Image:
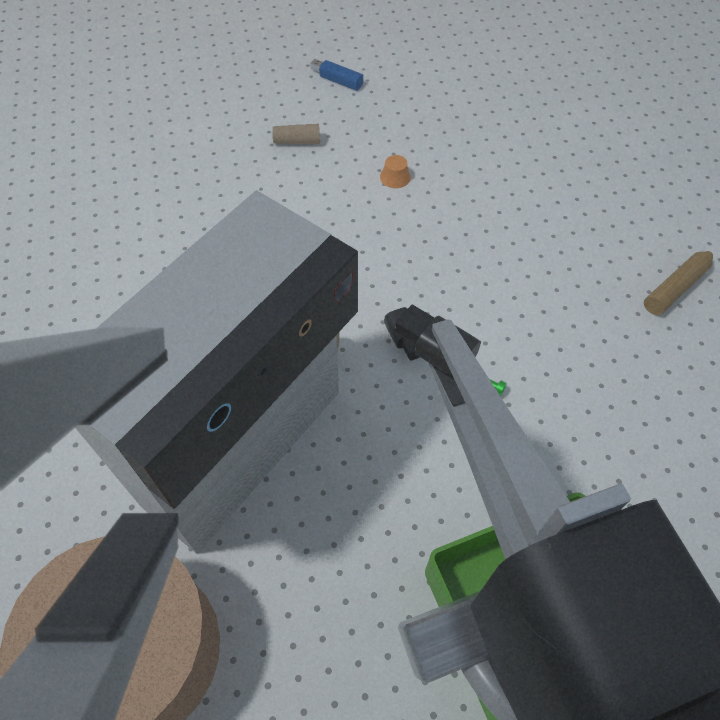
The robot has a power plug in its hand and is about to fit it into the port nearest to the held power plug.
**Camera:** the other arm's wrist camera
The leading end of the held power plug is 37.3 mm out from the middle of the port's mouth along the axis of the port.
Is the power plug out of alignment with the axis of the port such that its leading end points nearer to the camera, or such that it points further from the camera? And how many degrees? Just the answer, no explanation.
0°
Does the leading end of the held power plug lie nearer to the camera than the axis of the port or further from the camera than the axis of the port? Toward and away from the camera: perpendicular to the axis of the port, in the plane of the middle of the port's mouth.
nearer
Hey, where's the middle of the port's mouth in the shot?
[343, 288]
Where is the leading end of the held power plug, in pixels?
[402, 319]
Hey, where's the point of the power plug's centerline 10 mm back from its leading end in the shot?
[420, 330]
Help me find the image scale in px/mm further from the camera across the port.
0.8
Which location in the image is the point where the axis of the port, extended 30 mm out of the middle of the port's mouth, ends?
[392, 318]
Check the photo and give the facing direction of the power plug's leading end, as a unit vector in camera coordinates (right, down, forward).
[-0.80, -0.52, 0.31]
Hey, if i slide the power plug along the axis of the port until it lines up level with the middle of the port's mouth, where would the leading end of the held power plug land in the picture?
[340, 281]
